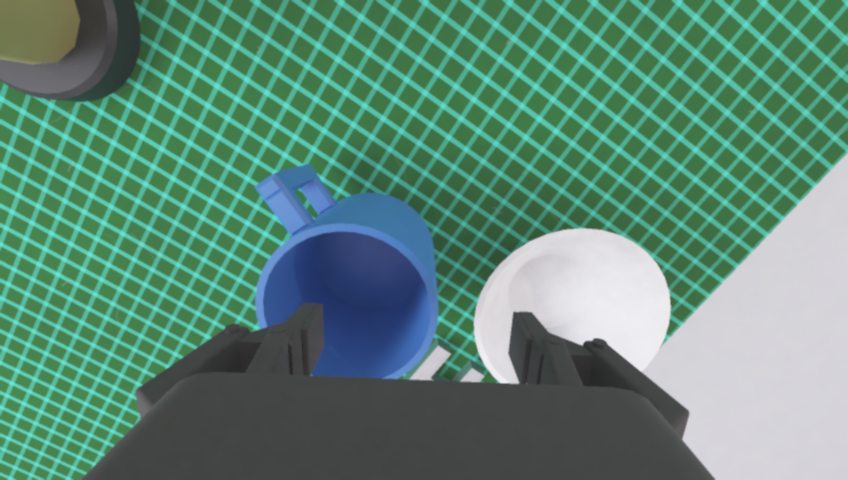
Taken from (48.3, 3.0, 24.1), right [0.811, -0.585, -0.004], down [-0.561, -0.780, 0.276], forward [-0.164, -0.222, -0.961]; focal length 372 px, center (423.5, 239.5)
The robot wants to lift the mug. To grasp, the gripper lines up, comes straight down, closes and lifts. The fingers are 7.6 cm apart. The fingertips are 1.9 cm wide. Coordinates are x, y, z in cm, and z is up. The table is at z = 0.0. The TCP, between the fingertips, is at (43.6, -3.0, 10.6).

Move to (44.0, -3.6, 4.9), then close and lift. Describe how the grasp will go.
It's held firmly, and lifts cleanly.

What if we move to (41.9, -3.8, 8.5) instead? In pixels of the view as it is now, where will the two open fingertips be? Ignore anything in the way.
(319, 333) and (479, 340)

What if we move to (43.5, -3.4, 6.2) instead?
(349, 290) and (494, 296)

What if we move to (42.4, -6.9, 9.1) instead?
(365, 382) and (525, 389)

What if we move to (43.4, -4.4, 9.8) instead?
(345, 343) and (520, 350)
